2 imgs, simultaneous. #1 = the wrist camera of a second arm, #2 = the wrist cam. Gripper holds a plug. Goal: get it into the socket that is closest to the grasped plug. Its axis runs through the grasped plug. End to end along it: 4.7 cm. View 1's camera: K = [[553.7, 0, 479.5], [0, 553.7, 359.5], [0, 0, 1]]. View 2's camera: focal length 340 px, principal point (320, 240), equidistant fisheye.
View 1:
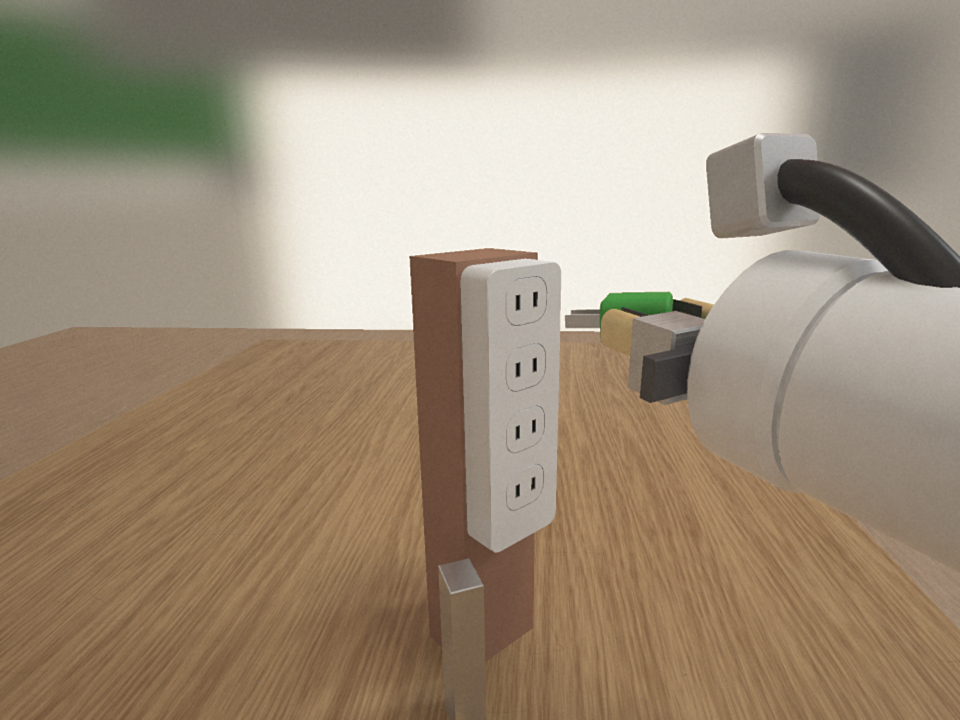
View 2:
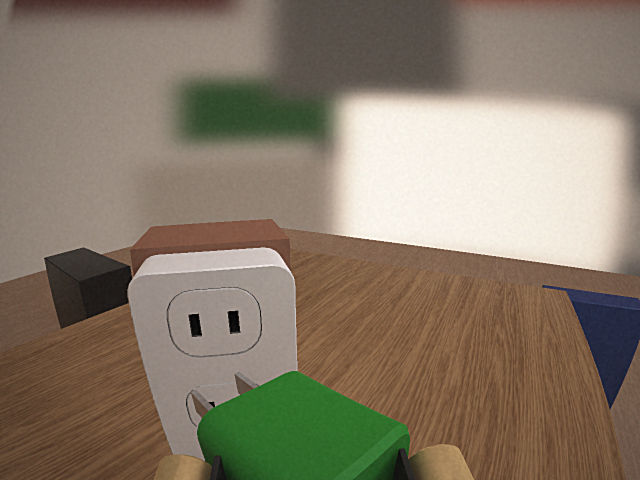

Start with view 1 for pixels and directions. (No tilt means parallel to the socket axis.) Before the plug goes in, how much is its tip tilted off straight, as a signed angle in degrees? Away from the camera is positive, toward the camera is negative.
-26.0°

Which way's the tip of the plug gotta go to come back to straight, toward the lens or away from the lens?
Away

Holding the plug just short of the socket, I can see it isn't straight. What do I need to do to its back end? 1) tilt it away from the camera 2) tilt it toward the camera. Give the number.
2

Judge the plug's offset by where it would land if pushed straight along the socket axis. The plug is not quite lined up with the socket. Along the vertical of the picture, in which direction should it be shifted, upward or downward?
Upward

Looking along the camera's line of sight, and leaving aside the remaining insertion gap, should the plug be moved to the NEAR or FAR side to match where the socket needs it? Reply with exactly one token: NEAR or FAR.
NEAR

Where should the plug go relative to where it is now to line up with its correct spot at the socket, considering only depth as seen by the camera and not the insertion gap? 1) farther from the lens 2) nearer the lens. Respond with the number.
2

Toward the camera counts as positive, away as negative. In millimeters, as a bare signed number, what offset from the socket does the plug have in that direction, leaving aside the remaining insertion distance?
-0.8

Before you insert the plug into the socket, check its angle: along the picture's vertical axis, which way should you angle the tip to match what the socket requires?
Up
